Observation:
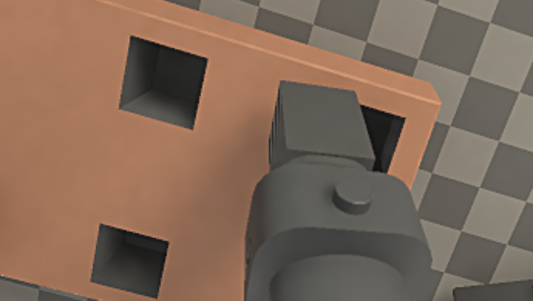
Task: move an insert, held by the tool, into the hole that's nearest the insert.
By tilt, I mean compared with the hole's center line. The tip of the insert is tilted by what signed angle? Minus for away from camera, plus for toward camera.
+17°
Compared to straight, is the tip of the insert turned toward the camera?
Yes
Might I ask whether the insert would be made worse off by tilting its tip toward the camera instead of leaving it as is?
Yes
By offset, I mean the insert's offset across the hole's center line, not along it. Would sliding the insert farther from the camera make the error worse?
No
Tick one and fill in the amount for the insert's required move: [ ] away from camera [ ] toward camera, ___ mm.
Away from camera, 5.9 mm
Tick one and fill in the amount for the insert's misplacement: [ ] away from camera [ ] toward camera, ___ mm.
Toward camera, 5.9 mm
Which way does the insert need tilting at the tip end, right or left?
Right
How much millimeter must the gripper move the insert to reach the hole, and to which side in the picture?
12.6 mm to the right
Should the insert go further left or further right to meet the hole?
right
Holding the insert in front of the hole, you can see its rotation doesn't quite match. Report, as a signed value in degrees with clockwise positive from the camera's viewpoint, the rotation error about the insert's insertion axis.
-4 degrees
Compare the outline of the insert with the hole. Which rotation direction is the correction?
Clockwise
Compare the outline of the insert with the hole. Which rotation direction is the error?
Counterclockwise
